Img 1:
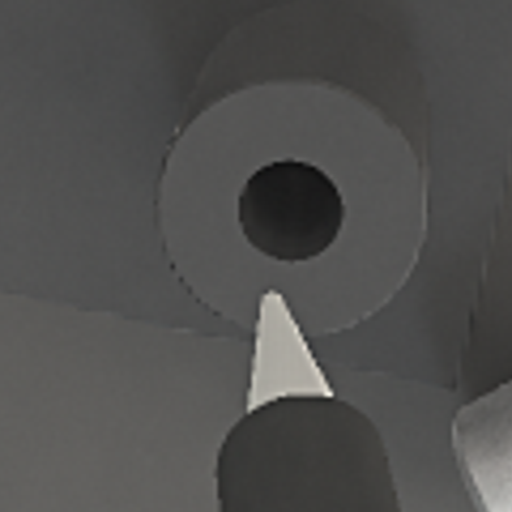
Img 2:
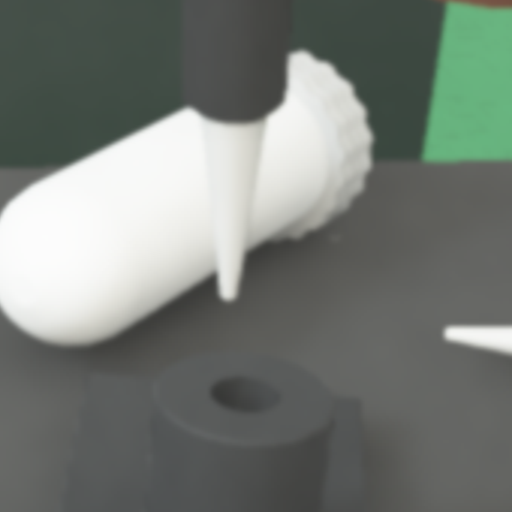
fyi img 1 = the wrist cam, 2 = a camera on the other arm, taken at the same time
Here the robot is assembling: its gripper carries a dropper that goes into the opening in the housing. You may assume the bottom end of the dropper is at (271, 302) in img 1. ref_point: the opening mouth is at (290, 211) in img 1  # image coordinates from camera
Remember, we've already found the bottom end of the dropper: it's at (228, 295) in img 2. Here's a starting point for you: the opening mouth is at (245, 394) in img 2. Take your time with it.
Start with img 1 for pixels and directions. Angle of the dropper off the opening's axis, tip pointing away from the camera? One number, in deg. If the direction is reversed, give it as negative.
-3
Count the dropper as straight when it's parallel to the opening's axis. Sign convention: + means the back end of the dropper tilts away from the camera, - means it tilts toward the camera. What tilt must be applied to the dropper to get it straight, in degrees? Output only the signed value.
-3
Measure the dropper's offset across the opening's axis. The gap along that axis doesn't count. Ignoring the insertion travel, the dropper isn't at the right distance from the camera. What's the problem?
It's too far from the camera.
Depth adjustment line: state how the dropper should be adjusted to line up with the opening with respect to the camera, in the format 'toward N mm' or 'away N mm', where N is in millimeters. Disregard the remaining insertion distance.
toward 3.2 mm
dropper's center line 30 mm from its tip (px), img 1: (306, 493)
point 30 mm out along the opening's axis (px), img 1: (261, 338)
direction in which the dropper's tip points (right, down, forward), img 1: [-0.12, -0.46, 0.88]
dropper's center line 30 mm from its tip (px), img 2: (235, 69)
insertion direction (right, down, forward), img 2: [-0.05, 0.86, 0.51]
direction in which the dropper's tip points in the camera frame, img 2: [0.03, 0.77, 0.64]
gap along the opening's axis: 13.4 mm
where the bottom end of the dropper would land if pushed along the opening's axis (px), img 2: (218, 392)
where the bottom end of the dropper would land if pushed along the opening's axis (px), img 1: (284, 248)
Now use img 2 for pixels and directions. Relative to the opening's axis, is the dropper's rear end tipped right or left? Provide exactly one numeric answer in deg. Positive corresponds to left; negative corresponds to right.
3
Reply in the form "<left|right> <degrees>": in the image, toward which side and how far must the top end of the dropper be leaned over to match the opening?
right 3
